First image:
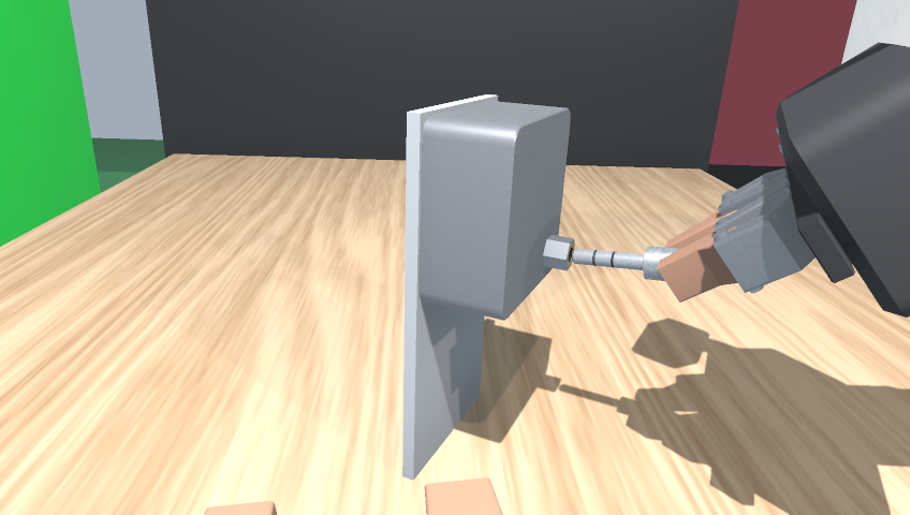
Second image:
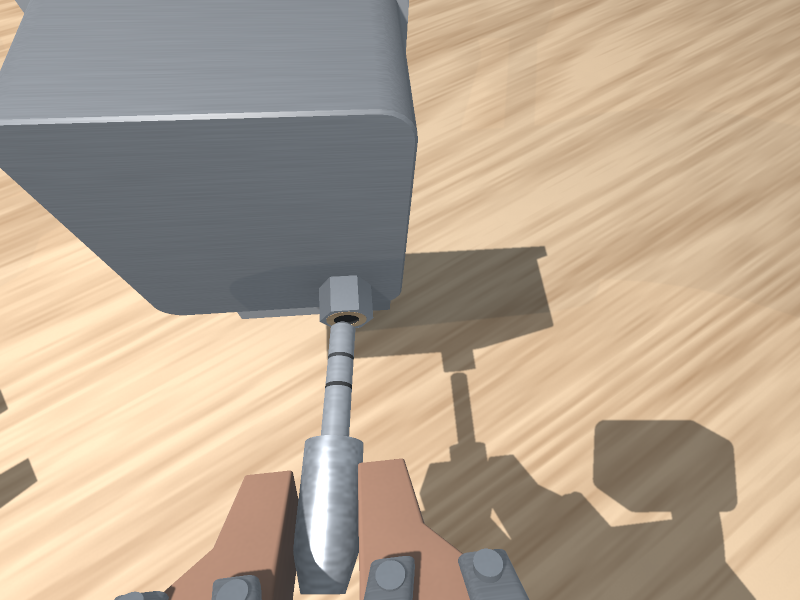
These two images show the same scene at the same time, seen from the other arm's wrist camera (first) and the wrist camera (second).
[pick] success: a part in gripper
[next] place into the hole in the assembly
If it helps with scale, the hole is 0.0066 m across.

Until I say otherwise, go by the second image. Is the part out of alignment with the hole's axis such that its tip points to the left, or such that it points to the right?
right

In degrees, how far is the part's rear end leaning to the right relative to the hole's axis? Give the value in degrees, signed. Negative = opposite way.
-6

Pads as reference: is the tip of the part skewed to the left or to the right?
right

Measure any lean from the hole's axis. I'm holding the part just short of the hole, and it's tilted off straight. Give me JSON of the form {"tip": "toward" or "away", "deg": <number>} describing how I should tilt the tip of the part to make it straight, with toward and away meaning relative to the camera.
{"tip": "toward", "deg": 7}

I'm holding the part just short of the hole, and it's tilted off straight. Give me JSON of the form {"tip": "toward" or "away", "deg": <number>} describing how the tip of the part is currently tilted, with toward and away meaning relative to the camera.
{"tip": "away", "deg": 7}
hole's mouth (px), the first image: (570, 254)
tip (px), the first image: (573, 256)
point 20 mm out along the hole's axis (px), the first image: (618, 263)
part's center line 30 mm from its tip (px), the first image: (647, 262)
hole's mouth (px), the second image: (346, 319)
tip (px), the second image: (343, 325)
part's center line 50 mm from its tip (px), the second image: (326, 545)
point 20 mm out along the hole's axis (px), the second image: (349, 396)
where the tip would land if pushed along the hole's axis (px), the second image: (343, 320)
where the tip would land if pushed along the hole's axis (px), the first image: (569, 255)

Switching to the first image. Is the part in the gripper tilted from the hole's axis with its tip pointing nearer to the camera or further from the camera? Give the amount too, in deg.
further, 8 degrees

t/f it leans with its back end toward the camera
true
